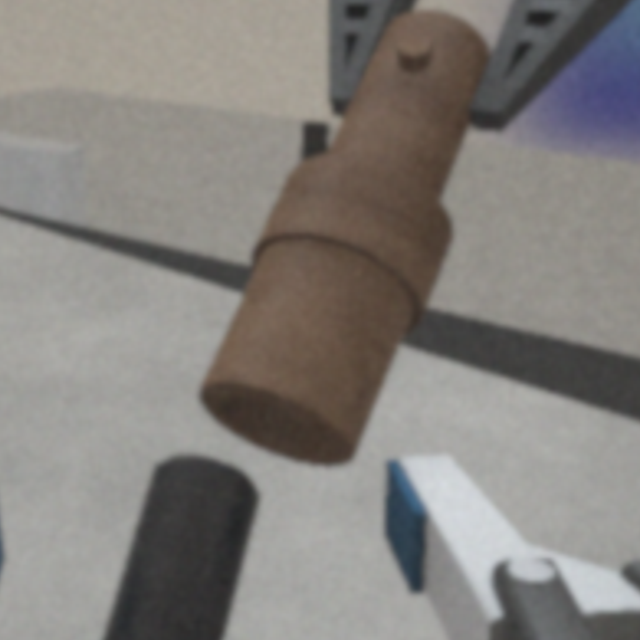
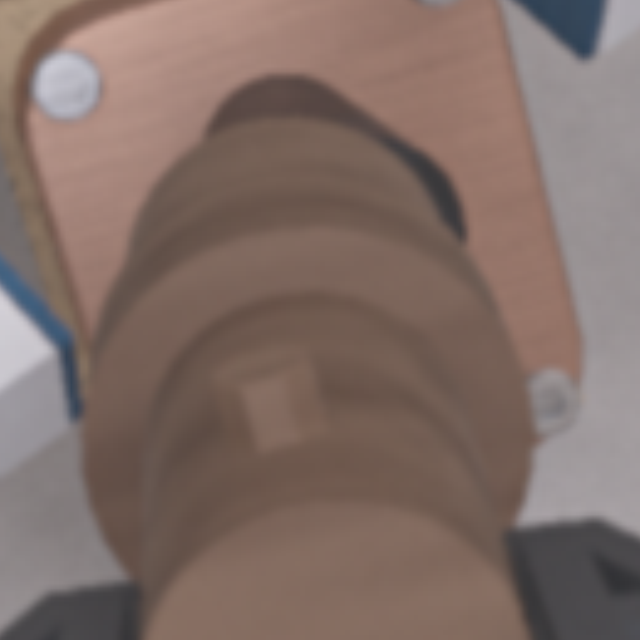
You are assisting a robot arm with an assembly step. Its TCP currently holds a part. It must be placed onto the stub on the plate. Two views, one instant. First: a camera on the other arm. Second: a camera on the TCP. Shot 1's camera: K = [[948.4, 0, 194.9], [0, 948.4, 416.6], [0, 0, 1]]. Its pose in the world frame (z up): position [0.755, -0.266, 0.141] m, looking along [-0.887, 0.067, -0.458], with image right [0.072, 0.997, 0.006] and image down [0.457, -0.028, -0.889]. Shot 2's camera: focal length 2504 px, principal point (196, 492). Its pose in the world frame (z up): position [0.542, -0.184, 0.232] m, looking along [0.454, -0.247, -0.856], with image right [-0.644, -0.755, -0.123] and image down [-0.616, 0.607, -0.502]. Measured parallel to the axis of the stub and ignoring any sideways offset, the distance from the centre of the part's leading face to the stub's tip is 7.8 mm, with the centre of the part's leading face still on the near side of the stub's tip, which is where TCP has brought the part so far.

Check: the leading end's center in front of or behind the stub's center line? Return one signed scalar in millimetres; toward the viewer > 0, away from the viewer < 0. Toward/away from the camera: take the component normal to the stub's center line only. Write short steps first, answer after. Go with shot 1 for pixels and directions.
Shot 1: leading end at (274, 427), stub at (210, 470)
Shot 2: leading end at (286, 276), stub at (371, 242)
Let g be the gap along the axis, d the offset away from shot 1's camera, and s the offset to the right in shot 1
s ≈ 7.4 mm
In shot 1 it looks 8.5 mm out along the axis: 0.96 g - 0.28 d + 0.01 s = 8.5
In shot 2 it looks -2.9 mm out along the axis: 0.27 g + 0.93 d - 0.25 s = -2.9
Solving: g = 7.8 mm, d = -3.4 mm
Answer: 3.4
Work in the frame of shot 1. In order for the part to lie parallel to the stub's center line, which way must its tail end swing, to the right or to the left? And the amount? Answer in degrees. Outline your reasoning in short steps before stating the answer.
Leading end at (274, 427)
50 mm back along its center line: (390, 160)
If it were straight, that would be at (346, 147)
The difference has a component of 45.3 px to the right
At about 6.18 px/mm, that's 45.3 / 6.18 = 7.3 mm
Its tail end leans asin(7.3 / 50) = 8° that way, so its leading end points to the left
Answer: left, 8°
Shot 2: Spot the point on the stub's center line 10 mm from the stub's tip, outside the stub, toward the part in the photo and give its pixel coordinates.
(397, 267)
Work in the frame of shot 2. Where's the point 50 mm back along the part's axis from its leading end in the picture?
(315, 513)
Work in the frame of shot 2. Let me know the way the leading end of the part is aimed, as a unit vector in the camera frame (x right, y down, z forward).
[0.00, -0.35, 0.94]
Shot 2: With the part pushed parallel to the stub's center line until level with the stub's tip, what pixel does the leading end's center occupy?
(270, 256)
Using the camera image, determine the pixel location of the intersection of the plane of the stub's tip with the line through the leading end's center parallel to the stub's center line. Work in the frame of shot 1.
(261, 477)
